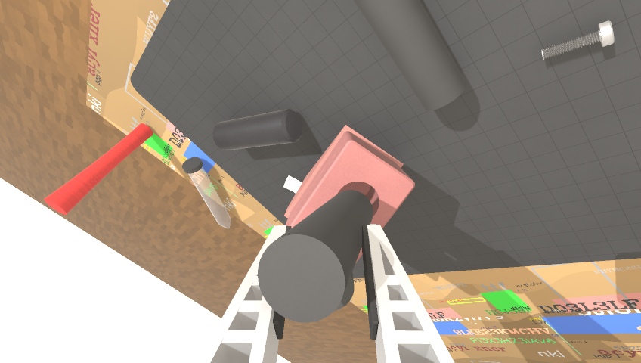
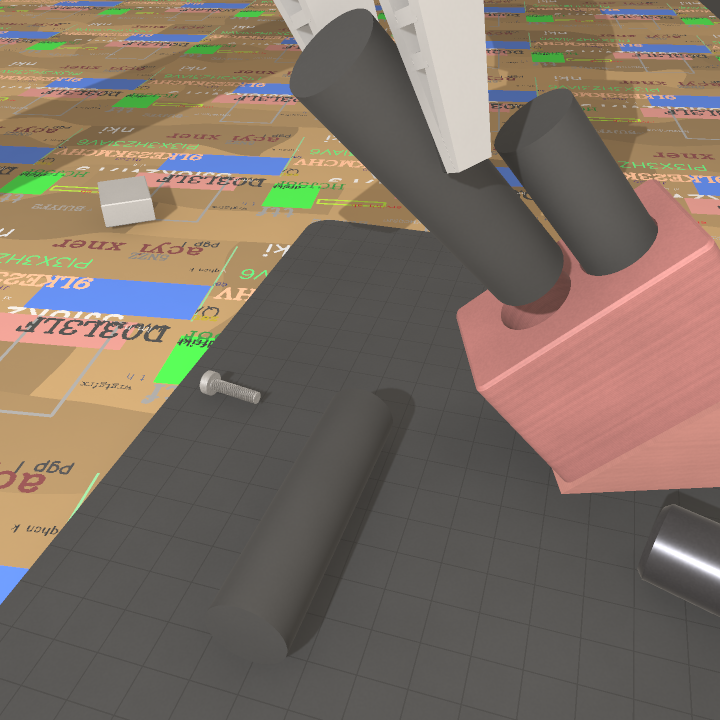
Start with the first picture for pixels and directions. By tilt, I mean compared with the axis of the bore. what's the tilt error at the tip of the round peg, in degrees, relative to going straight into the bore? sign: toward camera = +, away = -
-10°
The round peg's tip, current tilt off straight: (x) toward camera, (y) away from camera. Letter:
y
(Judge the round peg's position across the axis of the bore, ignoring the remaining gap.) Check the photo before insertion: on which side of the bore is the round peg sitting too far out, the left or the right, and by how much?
The left, 5 mm
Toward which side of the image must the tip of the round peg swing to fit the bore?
Left
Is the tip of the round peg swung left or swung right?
It's swung right.
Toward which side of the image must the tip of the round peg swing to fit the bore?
Left
